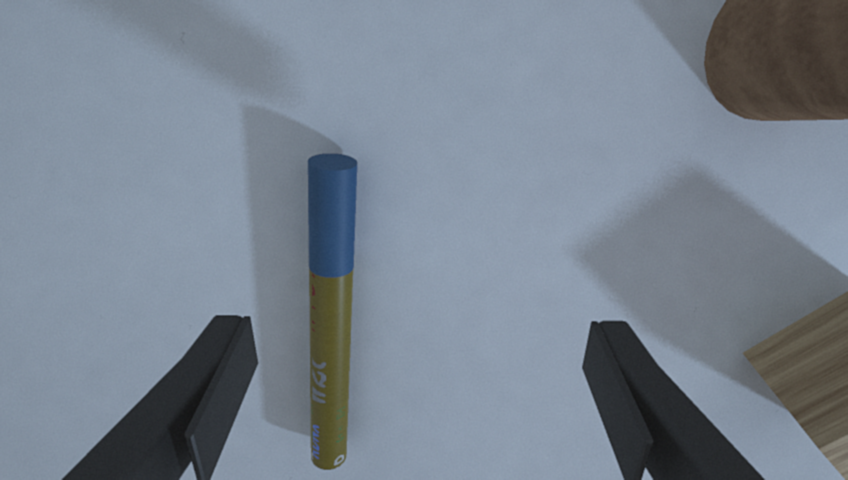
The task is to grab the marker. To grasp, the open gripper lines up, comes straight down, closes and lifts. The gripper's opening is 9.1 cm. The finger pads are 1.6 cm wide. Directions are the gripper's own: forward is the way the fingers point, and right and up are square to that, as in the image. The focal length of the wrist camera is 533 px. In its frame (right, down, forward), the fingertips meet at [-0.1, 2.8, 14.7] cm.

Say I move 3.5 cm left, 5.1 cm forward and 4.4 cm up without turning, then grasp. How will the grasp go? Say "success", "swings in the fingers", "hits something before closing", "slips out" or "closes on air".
closes on air

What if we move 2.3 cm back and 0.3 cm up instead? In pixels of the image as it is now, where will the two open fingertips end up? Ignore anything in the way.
[226, 392] and [613, 398]

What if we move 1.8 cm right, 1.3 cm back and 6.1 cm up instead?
[287, 139] and [743, 146]

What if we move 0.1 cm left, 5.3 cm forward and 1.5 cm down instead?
[296, 282] and [538, 285]

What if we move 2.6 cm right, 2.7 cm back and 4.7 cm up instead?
[320, 234] and [799, 241]

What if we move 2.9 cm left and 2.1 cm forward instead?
[180, 294] and [474, 299]

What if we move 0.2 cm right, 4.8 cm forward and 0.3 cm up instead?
[297, 247] and [555, 251]
